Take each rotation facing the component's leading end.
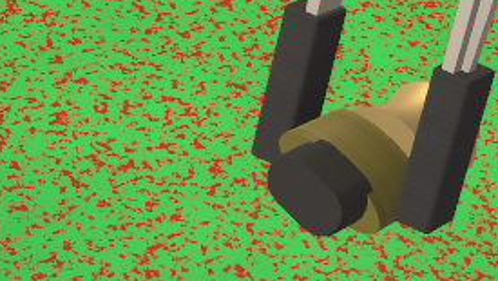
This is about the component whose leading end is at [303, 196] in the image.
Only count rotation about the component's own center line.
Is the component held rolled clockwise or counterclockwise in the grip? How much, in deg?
Clockwise, 22°
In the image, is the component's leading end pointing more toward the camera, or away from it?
Toward
